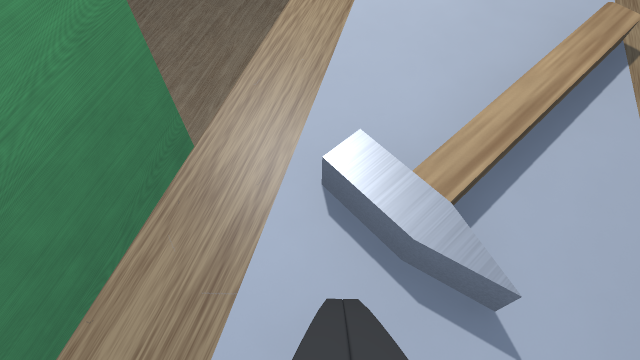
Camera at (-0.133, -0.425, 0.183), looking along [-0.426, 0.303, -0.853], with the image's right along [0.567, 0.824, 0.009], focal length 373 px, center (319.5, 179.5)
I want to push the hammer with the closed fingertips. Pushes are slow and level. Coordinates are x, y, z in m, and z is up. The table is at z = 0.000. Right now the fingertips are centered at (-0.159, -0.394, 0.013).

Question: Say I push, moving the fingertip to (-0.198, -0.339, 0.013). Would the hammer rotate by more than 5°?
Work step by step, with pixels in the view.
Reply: The push goes from (342, 304) to (380, 182).
In the view, it goes mostly up.
The center of mass is at (419, 192).
The push's line passes left of the center of mass.
Pushing up, left of the center of mass, turns it clockwise.
Answer: Yes
